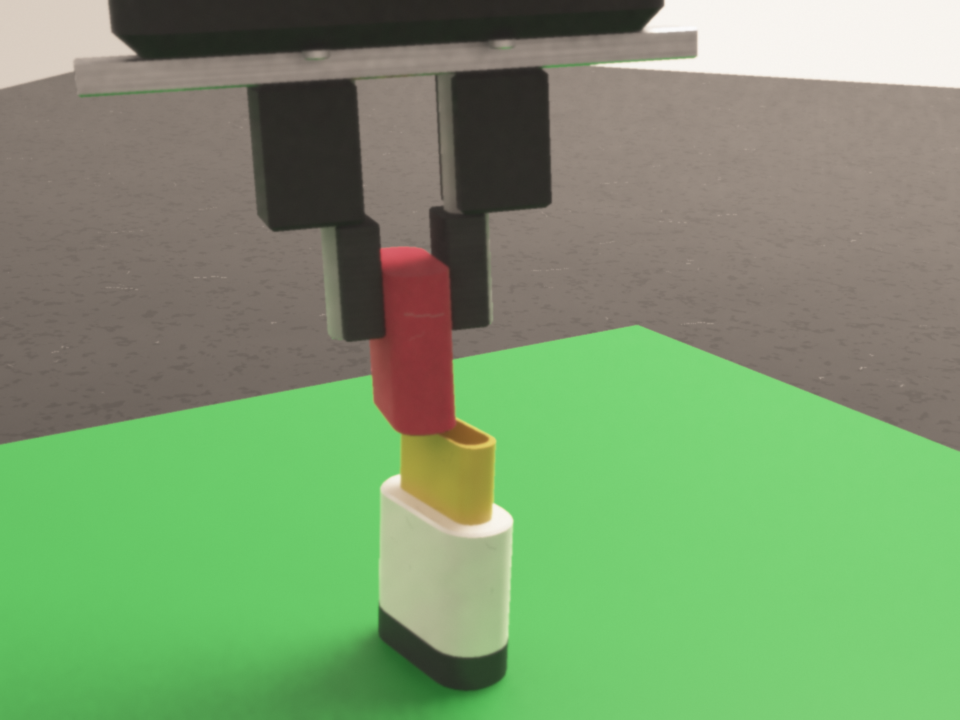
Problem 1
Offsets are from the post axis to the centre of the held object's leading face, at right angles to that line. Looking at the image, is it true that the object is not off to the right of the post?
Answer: Yes
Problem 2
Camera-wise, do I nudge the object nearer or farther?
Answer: nearer
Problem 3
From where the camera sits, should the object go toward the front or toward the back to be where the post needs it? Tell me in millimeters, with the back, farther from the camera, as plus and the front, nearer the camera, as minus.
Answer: -3.0 mm
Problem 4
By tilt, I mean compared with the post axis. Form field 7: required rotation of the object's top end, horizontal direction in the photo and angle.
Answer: Right, 4°
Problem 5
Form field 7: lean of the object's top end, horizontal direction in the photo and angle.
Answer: Left, 4°
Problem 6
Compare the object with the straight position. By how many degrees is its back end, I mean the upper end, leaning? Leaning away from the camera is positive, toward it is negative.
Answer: +3°
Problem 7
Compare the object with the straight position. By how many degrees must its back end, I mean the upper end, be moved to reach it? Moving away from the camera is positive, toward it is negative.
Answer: -3°
